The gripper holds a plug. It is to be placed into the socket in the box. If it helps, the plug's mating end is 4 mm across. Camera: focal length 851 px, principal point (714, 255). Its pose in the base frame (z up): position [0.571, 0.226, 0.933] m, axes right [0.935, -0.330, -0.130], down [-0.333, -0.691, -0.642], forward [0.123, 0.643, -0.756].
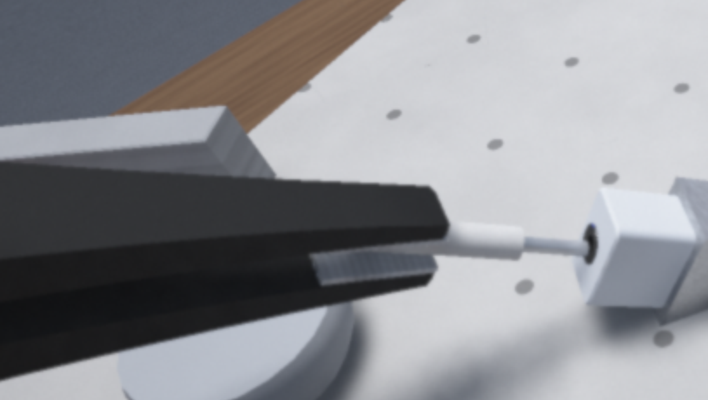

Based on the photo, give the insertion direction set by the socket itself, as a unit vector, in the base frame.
[0.85, 0.00, -0.53]

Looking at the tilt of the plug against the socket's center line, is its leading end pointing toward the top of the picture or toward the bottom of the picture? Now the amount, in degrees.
Down, 0.3 degrees

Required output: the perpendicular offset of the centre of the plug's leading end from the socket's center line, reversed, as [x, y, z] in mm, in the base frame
[0.9, 0.1, 1.4]

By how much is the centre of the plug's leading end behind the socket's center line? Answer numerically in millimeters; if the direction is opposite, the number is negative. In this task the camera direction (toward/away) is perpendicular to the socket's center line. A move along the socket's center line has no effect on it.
1.1
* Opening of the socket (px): (590, 244)
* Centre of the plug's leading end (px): (587, 249)
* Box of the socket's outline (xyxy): [586, 234, 593, 253]
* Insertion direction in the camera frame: [0.86, 0.06, 0.51]
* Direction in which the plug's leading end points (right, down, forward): [0.86, 0.07, 0.50]
